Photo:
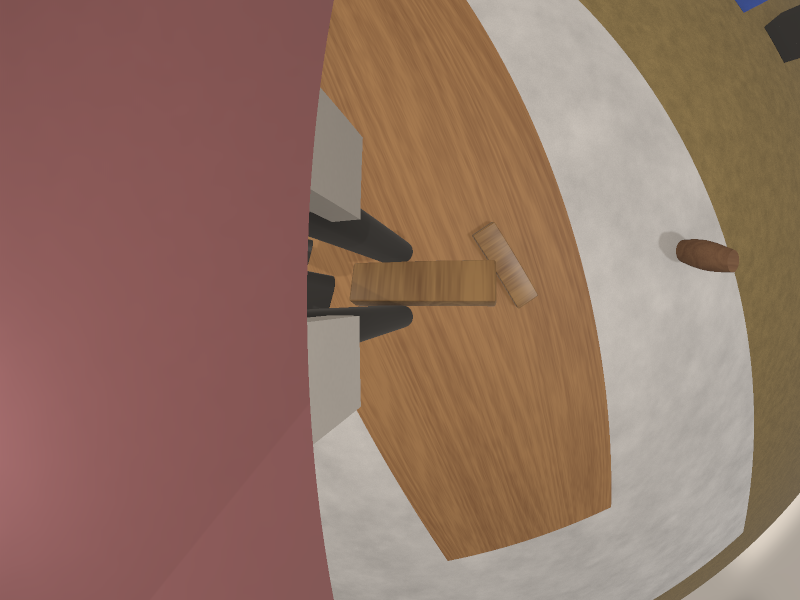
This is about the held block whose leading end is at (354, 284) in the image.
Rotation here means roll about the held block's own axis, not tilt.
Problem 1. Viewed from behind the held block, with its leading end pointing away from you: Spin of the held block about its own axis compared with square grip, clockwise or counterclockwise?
clockwise

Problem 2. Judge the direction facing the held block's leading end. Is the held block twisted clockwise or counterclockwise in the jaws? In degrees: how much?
counterclockwise, 17.0 degrees

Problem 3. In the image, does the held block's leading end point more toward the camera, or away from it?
away

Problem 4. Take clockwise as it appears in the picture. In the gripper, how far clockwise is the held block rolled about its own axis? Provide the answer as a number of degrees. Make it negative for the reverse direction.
17.0
